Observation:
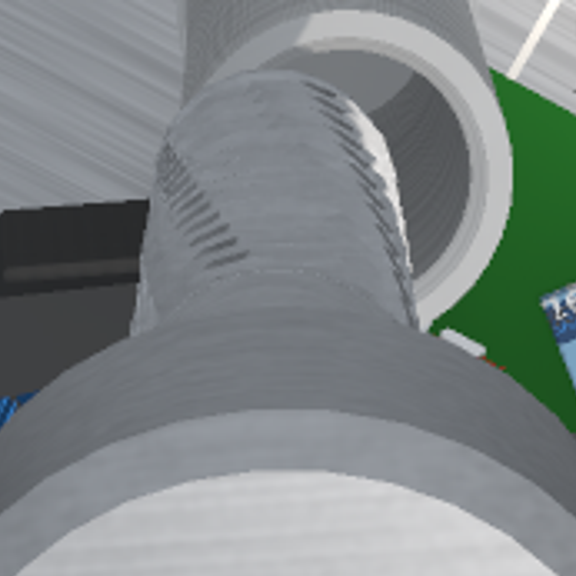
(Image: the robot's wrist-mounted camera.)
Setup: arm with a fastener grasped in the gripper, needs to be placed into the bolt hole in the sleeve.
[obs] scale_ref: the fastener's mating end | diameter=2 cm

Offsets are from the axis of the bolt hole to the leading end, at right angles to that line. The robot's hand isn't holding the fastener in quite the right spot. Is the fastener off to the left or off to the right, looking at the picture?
It's off to the left.

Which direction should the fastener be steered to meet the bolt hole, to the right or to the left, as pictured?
It should be steered to the right.

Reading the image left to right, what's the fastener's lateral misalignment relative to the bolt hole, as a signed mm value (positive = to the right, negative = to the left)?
-5.7 mm

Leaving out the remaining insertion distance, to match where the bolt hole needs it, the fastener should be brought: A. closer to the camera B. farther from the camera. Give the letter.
B

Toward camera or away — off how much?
1.7 mm toward the camera.

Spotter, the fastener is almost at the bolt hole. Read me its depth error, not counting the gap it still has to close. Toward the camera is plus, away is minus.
+1.7 mm
